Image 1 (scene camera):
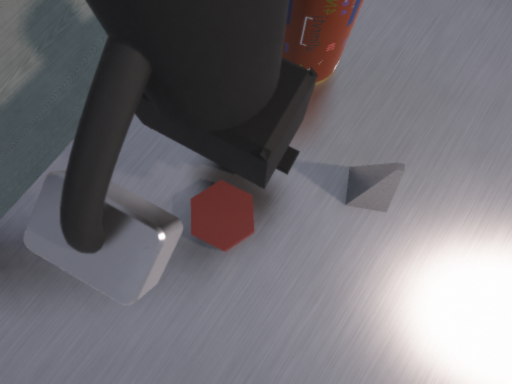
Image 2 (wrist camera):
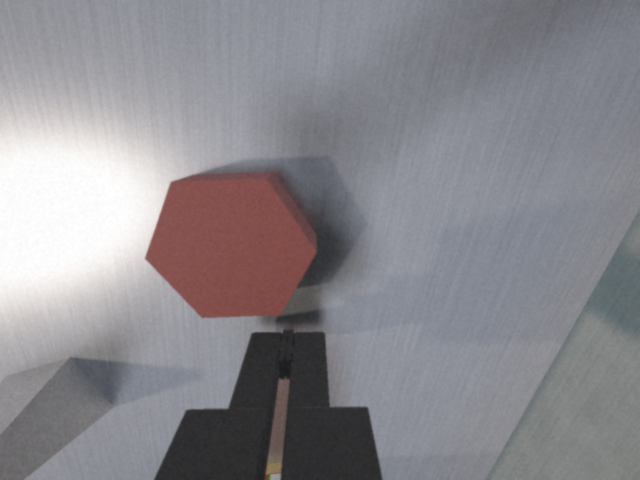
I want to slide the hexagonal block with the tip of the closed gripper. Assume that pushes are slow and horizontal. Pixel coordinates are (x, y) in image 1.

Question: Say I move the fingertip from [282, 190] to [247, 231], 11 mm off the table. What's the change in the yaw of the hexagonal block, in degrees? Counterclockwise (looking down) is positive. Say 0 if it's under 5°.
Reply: -21
